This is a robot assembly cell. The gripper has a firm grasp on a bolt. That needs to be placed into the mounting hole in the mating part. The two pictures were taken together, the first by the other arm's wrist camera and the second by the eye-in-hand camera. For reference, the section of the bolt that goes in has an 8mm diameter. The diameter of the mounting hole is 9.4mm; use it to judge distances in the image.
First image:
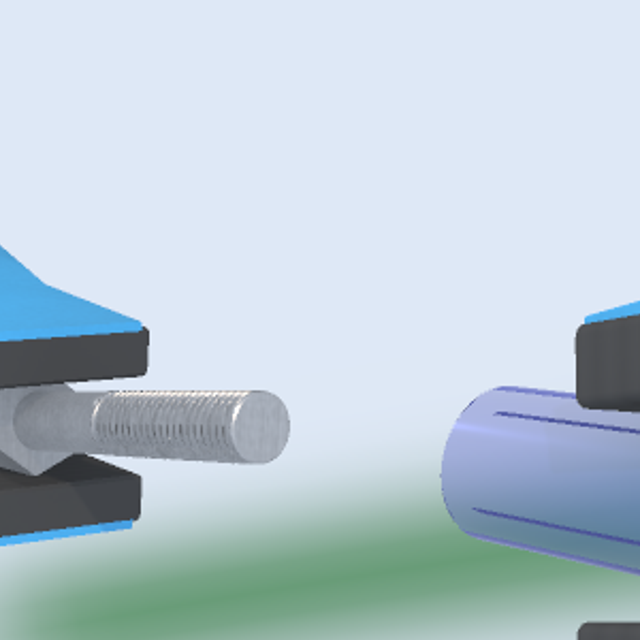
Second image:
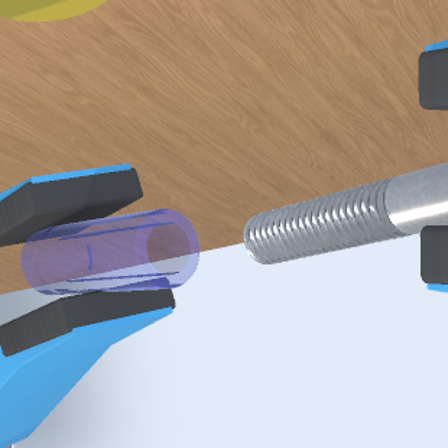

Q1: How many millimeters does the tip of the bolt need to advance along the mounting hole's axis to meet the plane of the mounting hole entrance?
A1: 28.5 mm

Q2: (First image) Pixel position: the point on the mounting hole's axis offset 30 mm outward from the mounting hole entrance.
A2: (284, 427)

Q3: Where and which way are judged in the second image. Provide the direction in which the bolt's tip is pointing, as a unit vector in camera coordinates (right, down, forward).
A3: [-0.44, 0.18, 0.88]

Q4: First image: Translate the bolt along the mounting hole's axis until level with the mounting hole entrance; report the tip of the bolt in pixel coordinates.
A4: (463, 462)

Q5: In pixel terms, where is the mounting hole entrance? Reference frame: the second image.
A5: (168, 248)

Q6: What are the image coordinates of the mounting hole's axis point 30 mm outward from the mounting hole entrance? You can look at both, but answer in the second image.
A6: (290, 235)

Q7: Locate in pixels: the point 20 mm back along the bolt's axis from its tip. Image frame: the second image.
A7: (363, 215)

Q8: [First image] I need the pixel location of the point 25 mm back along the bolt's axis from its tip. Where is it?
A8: (129, 423)

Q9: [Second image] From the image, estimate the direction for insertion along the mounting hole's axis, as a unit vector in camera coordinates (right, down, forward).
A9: [-0.45, 0.09, 0.89]

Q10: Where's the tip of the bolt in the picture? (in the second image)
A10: (262, 239)

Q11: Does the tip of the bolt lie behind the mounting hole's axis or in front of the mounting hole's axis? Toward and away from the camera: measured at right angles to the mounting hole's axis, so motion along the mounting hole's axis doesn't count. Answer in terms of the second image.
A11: in front

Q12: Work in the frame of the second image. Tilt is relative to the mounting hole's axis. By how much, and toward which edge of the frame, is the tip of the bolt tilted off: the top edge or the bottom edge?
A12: 5° toward the bottom edge

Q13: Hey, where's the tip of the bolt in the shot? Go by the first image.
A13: (262, 427)

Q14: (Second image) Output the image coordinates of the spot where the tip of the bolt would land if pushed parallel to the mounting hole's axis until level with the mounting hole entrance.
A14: (149, 251)

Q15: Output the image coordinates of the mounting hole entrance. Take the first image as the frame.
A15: (496, 463)

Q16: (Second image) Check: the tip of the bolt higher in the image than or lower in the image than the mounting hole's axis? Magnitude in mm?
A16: lower, 0.2 mm

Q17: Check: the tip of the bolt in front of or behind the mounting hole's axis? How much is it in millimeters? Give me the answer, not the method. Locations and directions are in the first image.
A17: in front, 4.1 mm

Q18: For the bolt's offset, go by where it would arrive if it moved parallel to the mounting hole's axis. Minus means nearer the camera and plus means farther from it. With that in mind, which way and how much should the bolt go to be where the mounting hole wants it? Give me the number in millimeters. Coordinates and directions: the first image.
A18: +4.1 mm
